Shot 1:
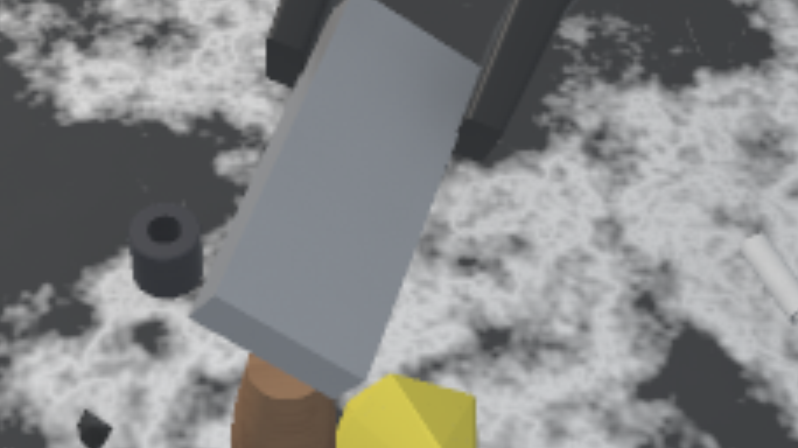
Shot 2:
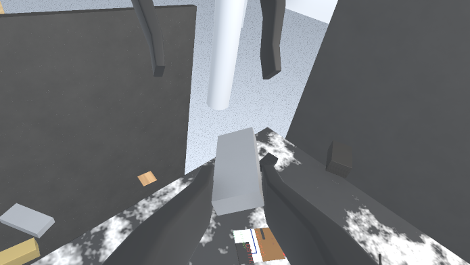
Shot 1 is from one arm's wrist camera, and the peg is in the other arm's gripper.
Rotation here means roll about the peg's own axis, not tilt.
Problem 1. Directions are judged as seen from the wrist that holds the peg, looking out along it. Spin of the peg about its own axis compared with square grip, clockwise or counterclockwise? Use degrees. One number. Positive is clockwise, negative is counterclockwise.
-17
